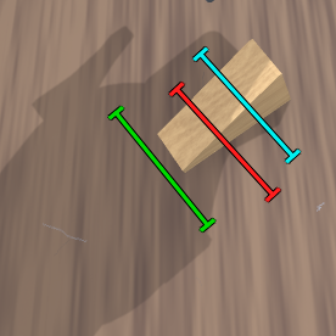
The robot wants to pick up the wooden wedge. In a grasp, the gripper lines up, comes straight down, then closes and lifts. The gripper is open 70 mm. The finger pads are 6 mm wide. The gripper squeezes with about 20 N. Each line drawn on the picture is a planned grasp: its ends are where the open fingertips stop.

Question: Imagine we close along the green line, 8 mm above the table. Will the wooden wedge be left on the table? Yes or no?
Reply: Yes
